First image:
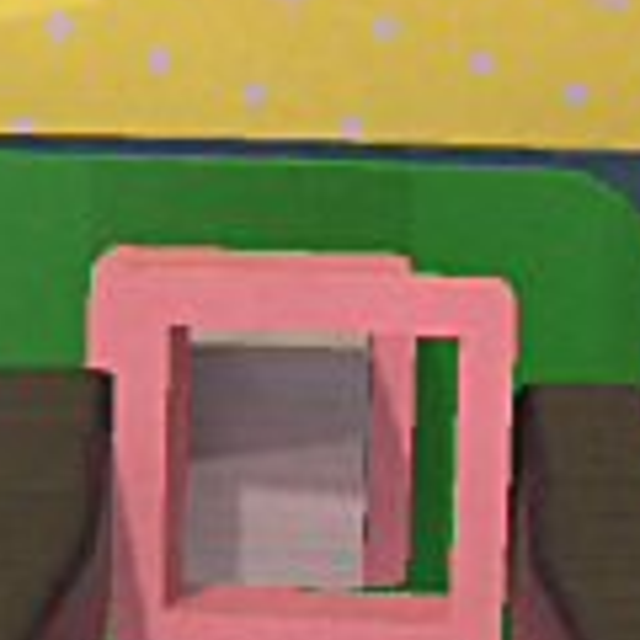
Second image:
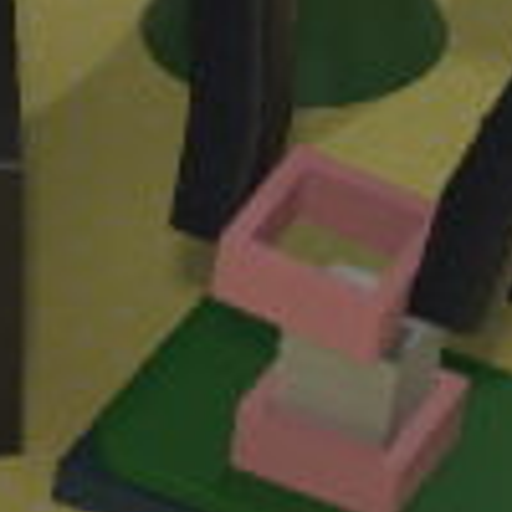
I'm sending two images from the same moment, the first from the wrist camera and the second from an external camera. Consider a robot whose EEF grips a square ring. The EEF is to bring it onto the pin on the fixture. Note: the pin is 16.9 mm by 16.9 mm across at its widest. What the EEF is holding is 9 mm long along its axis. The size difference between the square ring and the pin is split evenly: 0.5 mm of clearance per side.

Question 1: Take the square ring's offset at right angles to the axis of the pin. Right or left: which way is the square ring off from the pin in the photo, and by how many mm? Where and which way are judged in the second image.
Left, 5.6 mm
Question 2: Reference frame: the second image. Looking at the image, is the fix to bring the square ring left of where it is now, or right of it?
The fix is to bring it right.
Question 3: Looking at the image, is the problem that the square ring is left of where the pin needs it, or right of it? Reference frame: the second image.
It's left of it.
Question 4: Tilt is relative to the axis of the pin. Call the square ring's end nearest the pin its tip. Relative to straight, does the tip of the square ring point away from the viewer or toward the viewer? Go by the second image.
away
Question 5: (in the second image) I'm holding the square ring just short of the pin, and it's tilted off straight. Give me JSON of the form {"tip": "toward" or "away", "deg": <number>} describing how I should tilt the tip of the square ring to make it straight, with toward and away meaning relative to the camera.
{"tip": "toward", "deg": 6.2}
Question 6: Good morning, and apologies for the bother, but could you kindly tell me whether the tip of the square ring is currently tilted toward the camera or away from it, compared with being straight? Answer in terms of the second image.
Away
